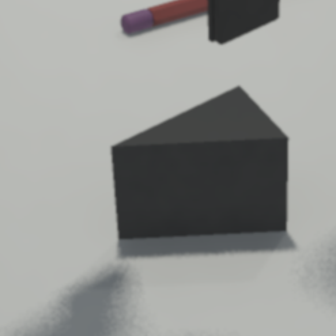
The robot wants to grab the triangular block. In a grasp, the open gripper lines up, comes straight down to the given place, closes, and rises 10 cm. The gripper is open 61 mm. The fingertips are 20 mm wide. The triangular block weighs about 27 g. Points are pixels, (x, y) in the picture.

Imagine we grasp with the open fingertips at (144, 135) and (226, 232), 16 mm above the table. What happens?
It's held firmly, and lifts cleanly.
